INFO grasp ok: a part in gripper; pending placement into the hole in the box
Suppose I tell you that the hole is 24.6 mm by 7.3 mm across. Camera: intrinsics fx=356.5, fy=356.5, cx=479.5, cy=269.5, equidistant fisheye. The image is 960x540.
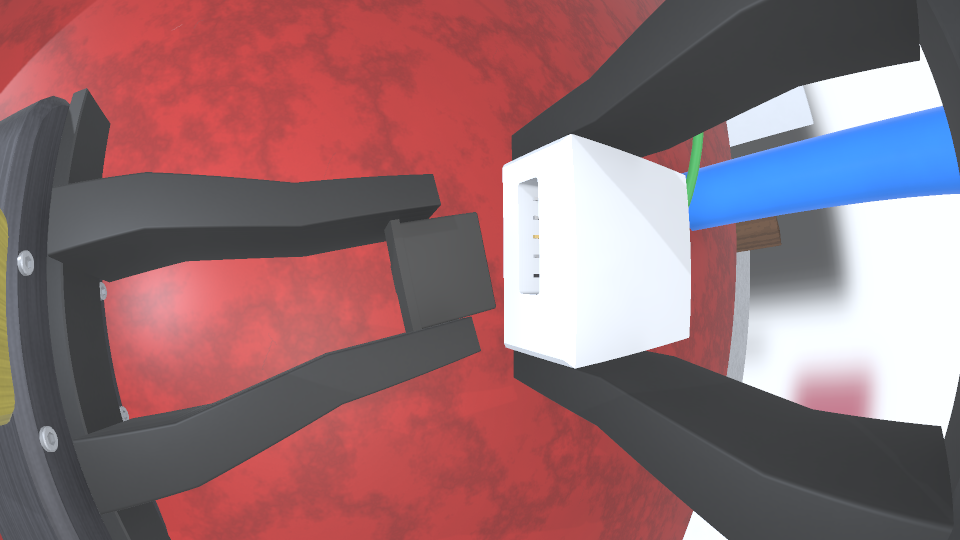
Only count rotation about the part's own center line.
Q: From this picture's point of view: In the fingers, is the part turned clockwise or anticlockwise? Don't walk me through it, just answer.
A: Clockwise

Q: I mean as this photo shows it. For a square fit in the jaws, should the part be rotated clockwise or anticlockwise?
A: Anticlockwise
